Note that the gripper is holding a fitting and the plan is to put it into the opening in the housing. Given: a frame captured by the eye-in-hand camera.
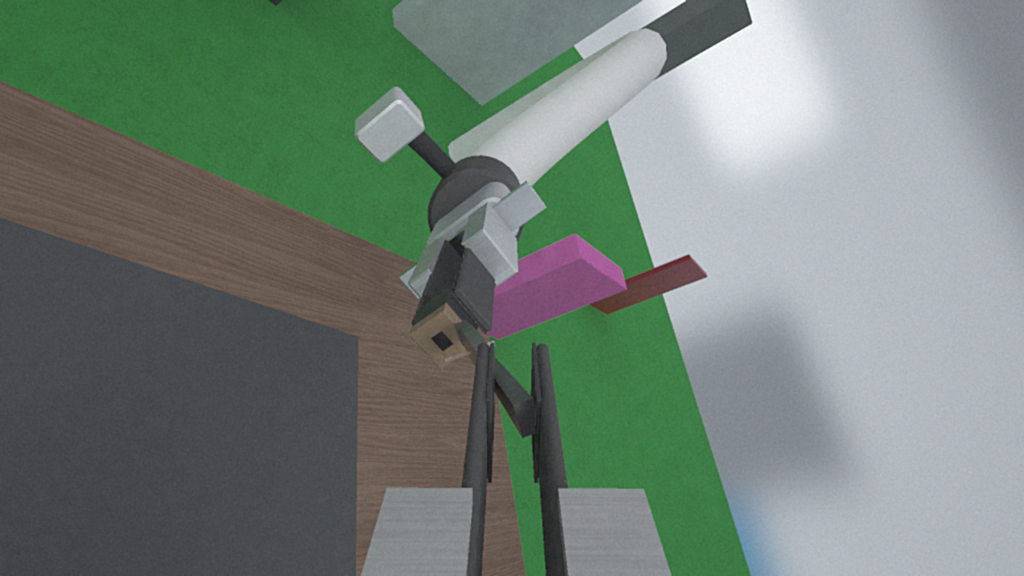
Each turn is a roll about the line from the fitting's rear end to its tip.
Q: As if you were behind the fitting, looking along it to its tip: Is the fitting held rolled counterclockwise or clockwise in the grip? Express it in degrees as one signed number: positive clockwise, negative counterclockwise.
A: -15

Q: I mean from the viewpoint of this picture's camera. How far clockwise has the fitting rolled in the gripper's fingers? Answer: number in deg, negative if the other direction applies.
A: -15

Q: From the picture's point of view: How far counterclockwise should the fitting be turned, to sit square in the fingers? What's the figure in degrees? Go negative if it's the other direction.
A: -15

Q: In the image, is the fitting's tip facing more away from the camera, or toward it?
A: away
